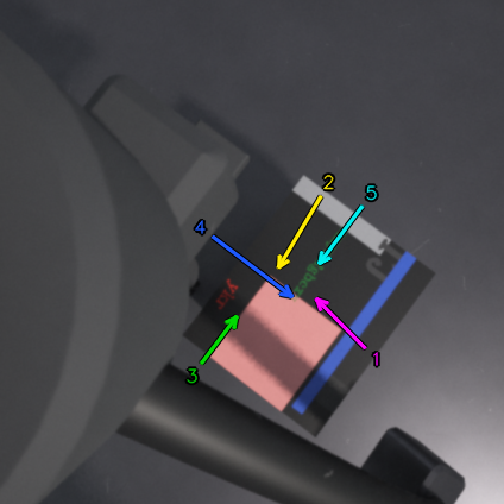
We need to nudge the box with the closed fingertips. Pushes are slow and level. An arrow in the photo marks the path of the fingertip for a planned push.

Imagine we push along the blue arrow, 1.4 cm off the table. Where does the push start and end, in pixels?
From (213, 237) to (291, 295)

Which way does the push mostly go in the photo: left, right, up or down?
right

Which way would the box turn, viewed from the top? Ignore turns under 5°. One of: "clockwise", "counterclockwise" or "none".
none
